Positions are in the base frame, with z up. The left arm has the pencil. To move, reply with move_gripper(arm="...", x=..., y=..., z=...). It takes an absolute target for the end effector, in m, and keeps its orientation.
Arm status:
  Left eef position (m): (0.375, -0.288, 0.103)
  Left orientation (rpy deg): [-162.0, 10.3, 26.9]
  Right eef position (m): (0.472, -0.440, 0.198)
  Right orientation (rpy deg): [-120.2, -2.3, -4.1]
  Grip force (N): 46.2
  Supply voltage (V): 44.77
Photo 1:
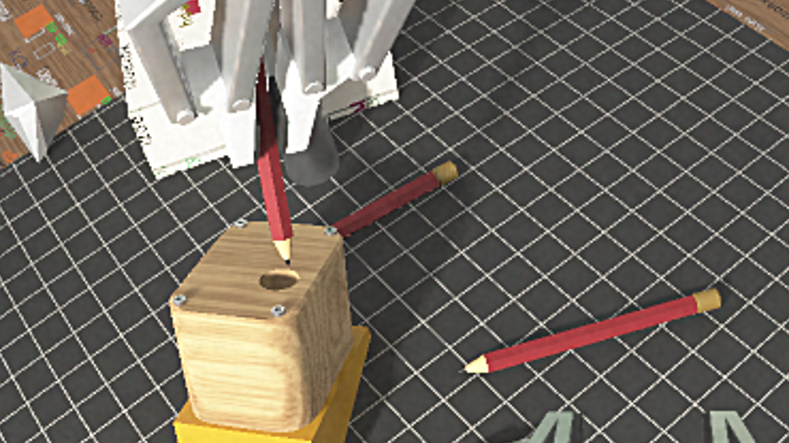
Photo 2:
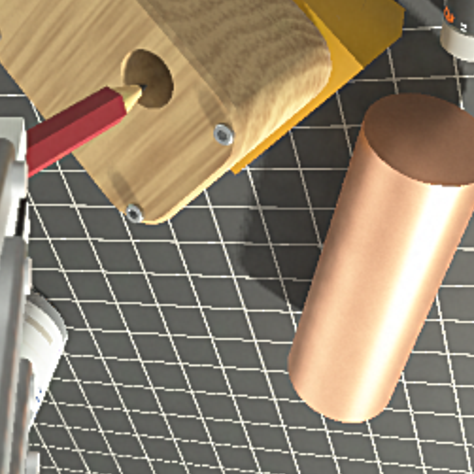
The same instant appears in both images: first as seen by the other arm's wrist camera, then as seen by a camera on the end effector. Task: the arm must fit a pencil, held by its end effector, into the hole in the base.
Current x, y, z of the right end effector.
(0.472, -0.440, 0.198)
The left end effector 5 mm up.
move_gripper(arm="left", x=0.375, y=-0.288, z=0.108)
